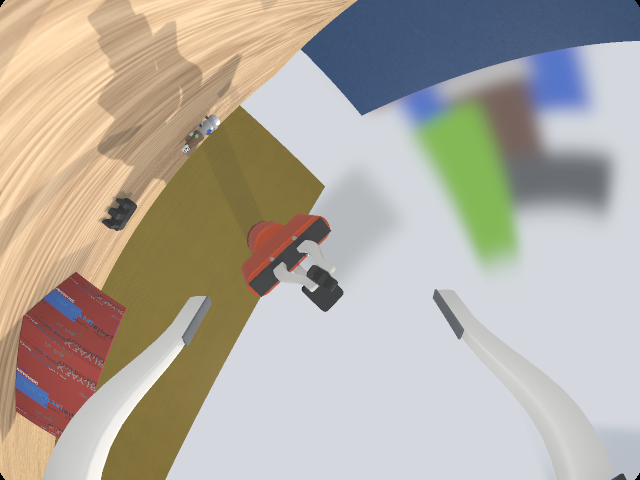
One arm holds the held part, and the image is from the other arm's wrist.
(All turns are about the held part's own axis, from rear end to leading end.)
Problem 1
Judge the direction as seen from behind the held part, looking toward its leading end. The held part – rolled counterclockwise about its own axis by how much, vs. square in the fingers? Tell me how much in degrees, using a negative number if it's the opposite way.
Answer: -9
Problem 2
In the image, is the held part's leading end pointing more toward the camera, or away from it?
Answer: toward
